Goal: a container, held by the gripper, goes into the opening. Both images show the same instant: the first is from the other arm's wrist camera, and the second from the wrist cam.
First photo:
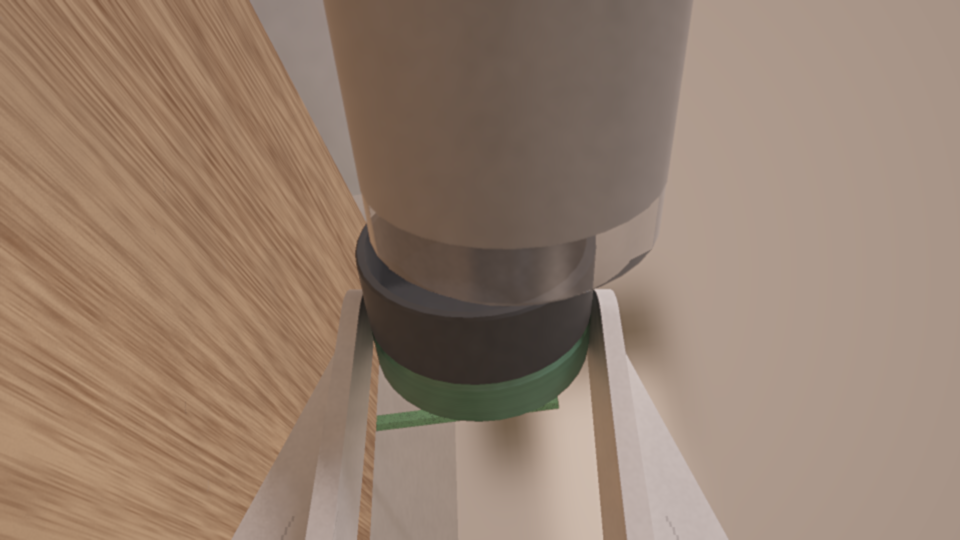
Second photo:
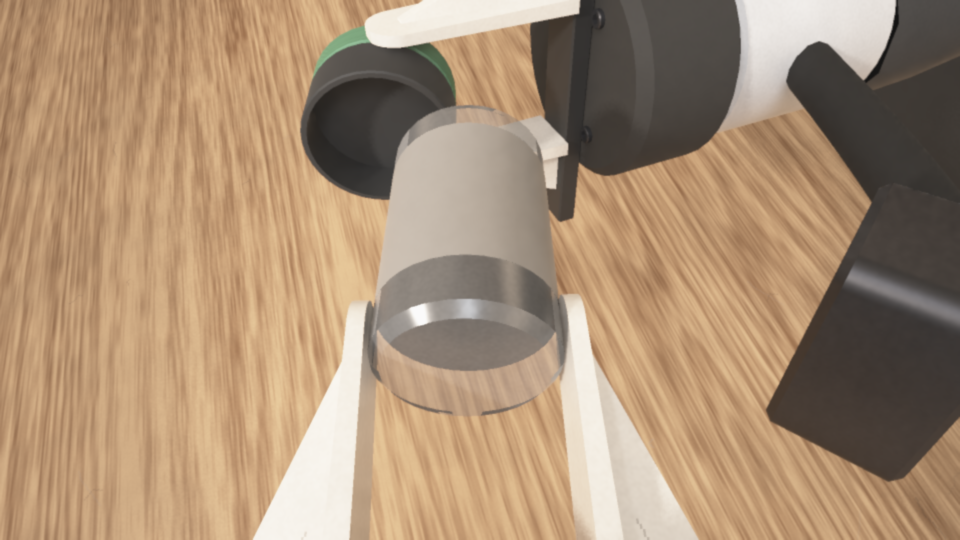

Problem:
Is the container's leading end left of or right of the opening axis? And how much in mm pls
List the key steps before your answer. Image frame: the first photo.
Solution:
Leading end at (512, 225), opening at (474, 235)
Gap along the axis ≈ 17.3 mm
Pushed straight in, it lands at (515, 333)
Its miss has a component of 35.3 px right
Scale that way ≈ 6.9 px/mm
Offset = 35.3 / 6.9 = 5.1 mm
=> 5.1 mm right
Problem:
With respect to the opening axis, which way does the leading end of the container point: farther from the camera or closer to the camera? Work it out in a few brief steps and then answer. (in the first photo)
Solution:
Leading end at (512, 225)
20 mm back along its center line: (508, 47)
If it were straight, that would be at (508, 50)
The difference has a component of 2.9 px farther from the camera
At about 3.88 px/mm, that's 2.9 / 3.88 = 0.7 mm
Its back end leans asin(0.7 / 20) = 2° that way, so its leading end points closer to the camera
=> Closer
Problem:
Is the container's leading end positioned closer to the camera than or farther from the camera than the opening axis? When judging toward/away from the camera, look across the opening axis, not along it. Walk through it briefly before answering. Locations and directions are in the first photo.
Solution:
The first photo: leading end at (512, 225), opening at (474, 235)
The second photo: leading end at (469, 163), opening at (379, 142)
Let g be the gap along the axis, d the offset away from the first photo's camera, and s the offset to the right in the first photo
s ≈ 5.1 mm
In the first photo it looks 0.8 mm out along the axis: 0.81 g + 0.59 d - 0.02 s = 0.8
In the second photo it looks 20.0 mm across the axis (right is positive): -0.97 d - 0.26 s = 20.0
Solving: g = 17.1 mm, d = -22.0 mm
=> Closer
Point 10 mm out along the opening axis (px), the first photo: (470, 181)
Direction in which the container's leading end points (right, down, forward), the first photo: [0.05, 0.79, 0.60]
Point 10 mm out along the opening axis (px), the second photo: (376, 167)
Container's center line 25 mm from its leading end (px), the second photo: (468, 243)
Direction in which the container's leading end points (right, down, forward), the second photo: [0.00, -0.73, 0.68]
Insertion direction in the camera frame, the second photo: [-0.04, -0.73, 0.68]
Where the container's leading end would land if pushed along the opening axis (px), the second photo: (467, 118)
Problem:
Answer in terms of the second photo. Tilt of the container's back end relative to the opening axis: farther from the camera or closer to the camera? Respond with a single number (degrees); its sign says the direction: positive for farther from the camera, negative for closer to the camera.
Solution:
0
